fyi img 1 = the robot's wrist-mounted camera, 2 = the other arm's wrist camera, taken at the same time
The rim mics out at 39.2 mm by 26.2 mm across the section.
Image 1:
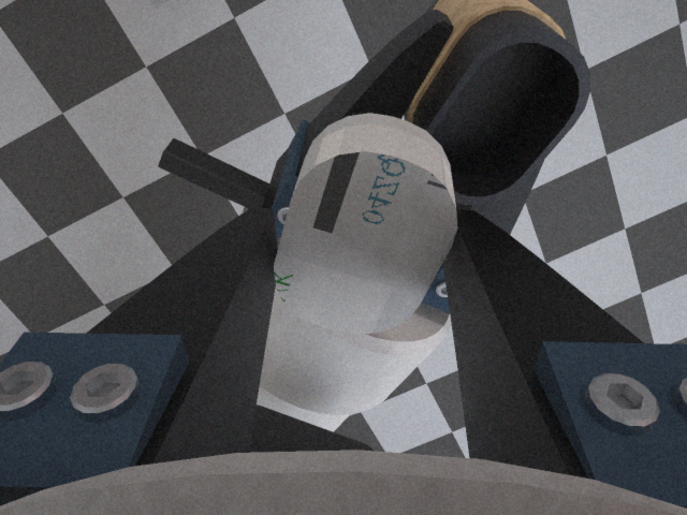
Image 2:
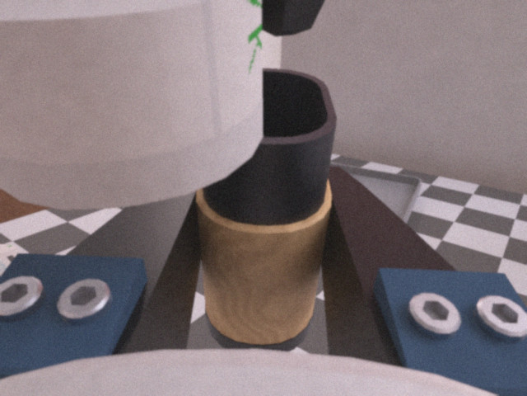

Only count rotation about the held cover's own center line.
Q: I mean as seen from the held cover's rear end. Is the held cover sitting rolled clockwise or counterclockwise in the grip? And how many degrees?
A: 17 degrees clockwise
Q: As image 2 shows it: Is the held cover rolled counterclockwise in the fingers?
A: No
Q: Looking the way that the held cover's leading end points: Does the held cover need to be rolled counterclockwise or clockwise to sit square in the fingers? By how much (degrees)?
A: 17 degrees counterclockwise
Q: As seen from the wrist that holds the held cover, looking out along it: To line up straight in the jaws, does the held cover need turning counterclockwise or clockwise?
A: Counterclockwise
